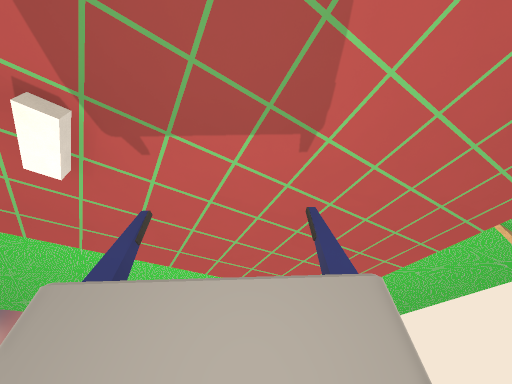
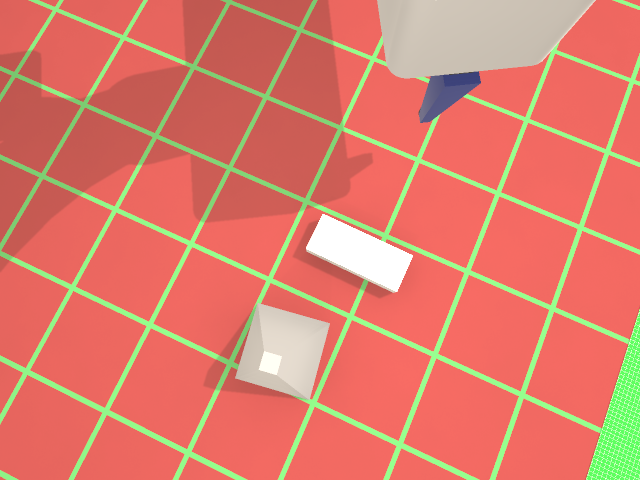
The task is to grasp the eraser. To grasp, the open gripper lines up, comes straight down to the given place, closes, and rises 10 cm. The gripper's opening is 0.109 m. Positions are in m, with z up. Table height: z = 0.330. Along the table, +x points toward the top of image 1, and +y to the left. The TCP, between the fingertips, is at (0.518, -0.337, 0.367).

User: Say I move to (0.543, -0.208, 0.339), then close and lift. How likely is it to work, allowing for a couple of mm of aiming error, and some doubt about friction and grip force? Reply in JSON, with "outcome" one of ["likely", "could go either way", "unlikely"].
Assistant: {"outcome": "likely"}
